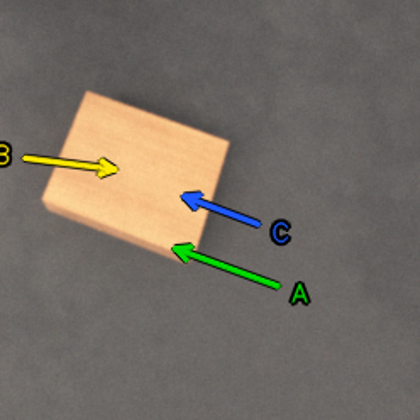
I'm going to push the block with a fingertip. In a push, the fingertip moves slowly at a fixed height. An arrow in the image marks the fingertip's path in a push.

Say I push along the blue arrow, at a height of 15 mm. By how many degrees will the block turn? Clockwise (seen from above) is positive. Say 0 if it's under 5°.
0
